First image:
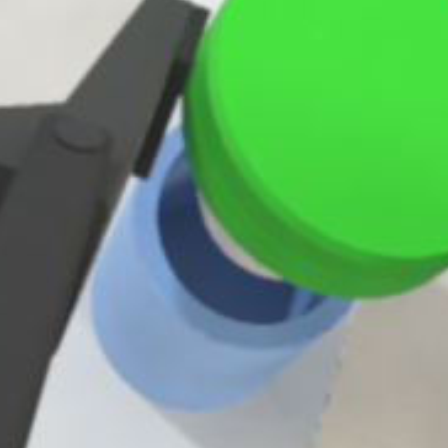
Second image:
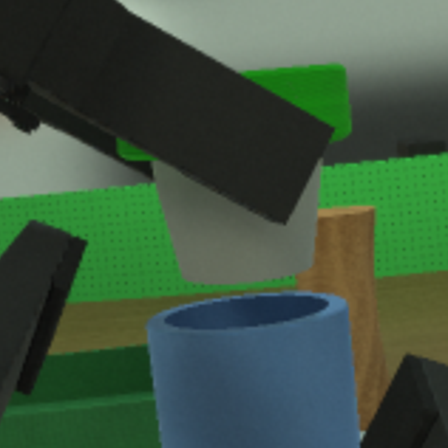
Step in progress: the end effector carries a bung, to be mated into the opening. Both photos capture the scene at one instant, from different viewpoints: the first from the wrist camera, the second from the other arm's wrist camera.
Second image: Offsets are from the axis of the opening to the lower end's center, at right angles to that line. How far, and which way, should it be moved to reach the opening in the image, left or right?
1 mm left
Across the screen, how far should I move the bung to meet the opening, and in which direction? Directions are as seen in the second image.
1 mm to the left
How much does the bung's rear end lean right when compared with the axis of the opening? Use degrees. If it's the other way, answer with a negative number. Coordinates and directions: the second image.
0.5
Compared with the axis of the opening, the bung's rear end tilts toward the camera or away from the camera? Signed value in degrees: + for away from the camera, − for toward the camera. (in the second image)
-2.8
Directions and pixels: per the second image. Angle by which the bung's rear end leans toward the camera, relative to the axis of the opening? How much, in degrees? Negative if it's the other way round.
2.8
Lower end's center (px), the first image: [279, 193]
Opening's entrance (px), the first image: [258, 216]
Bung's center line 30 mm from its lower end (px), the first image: [359, 108]
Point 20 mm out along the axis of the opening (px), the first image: [298, 165]
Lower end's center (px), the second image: [247, 269]
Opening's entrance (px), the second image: [246, 311]
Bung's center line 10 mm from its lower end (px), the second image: [242, 218]
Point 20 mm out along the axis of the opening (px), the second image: [235, 208]
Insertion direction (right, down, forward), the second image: [0.11, 0.99, -0.01]
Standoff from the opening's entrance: 8 mm
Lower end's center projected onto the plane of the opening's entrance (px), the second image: [251, 311]
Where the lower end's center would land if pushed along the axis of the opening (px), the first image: [264, 213]
